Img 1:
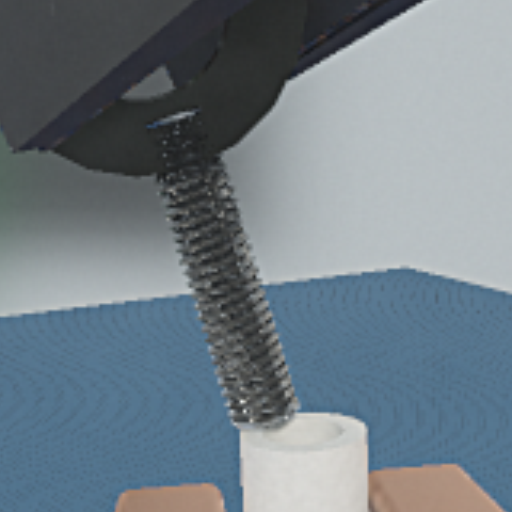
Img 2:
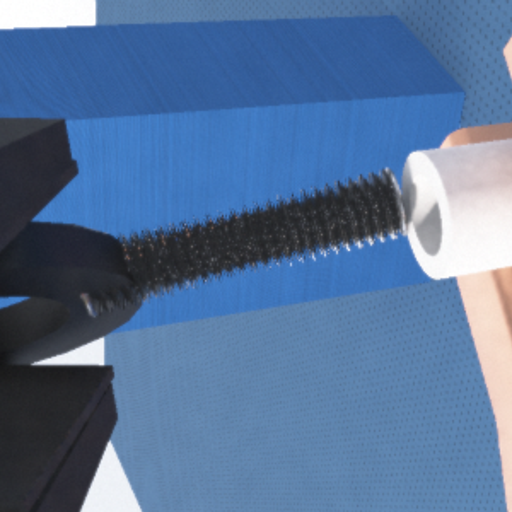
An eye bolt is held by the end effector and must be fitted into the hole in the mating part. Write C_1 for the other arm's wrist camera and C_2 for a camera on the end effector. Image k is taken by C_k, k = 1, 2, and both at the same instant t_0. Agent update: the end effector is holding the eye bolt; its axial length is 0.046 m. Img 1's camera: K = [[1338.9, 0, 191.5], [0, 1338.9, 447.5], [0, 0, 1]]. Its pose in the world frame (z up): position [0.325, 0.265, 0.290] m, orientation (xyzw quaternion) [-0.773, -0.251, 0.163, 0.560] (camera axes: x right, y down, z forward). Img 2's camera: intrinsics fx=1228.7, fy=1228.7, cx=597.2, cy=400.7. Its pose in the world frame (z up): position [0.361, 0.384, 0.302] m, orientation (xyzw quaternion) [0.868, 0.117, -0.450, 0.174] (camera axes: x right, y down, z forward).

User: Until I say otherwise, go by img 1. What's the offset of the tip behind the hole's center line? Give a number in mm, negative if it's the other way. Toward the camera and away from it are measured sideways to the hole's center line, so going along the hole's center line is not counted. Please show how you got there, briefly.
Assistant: Img 1: tip at (266, 415), hole at (302, 431)
Img 2: tip at (399, 201), hole at (425, 215)
Let g be the gap along the axis, d the offset away from img 1's camera, and s the offset to the right in img 1
s ≈ -2.9 mm
In img 1 it looks 1.4 mm out along the axis: 0.95 g + 0.31 d = 1.4
In img 2 it looks -1.5 mm across the axis (down is positive): -0.97 d - 0.24 s = -1.5
Solving: g = 0.7 mm, d = 2.3 mm
Answer: 2.3

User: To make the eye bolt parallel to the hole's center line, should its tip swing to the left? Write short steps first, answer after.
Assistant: Tip at (266, 415)
20 mm back along its center line: (193, 183)
If it were straight, that would be at (254, 171)
The difference has a component of 60.6 px to the left
At about 12.81 px/mm, that's 60.6 / 12.81 = 4.7 mm
Its rear end leans asin(4.7 / 20) = 14° that way, so its tip points to the right
Answer: Yes

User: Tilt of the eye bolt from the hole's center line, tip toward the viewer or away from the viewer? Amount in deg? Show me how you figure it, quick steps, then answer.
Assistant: If it were straight, the eye bolt would be seen about 73° from end-on
It's seen about 71° from end-on
Its rear end leans 73 - 71 = 2° toward the viewer, so its tip points away from the viewer
Answer: Away, 2 degrees
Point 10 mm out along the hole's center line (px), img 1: (297, 311)
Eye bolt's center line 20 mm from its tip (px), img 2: (154, 262)
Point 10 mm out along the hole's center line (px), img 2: (305, 235)
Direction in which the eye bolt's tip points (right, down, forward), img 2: [0.93, -0.28, 0.23]
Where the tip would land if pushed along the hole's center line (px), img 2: (408, 200)
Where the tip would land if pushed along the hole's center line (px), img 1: (266, 424)

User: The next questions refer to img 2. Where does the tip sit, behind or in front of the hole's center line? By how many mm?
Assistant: Behind, 3.4 mm

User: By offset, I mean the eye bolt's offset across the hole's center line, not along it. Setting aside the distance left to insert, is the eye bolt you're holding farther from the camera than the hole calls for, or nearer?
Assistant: Farther
